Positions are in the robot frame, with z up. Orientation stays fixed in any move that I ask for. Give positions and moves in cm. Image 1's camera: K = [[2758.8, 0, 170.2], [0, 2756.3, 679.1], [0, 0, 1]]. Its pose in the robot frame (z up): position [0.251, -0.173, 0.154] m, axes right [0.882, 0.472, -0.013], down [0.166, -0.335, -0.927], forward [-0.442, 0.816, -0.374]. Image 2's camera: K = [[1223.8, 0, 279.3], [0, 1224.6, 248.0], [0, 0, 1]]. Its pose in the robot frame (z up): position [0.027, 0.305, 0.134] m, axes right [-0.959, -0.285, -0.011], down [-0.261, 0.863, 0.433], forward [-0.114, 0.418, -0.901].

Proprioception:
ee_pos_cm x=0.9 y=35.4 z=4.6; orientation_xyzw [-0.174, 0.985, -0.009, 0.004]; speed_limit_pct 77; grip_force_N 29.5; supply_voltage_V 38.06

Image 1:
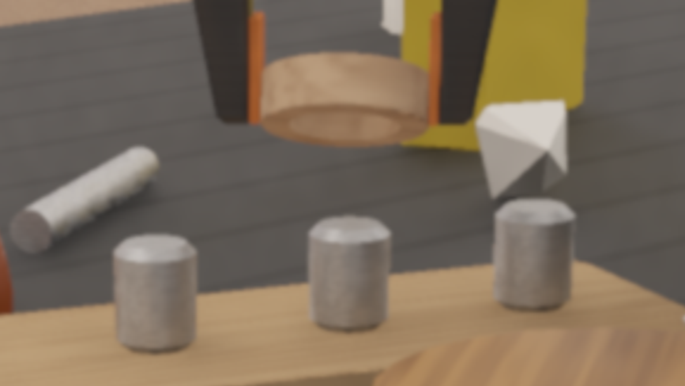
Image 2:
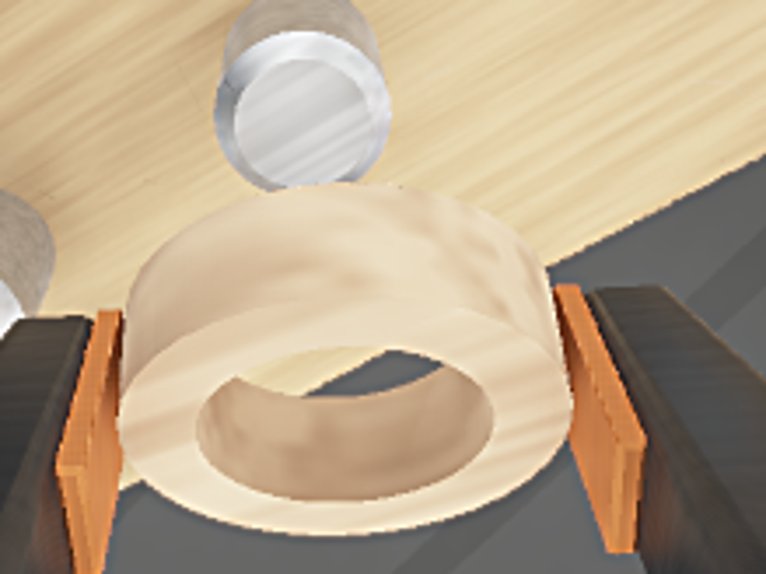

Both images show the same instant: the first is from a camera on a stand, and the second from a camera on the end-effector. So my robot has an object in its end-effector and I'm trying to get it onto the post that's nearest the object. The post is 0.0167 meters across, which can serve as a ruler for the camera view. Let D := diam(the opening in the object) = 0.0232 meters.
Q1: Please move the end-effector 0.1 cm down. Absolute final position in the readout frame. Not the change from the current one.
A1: x=0.9 y=35.4 z=4.5

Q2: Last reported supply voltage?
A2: 38.06 V
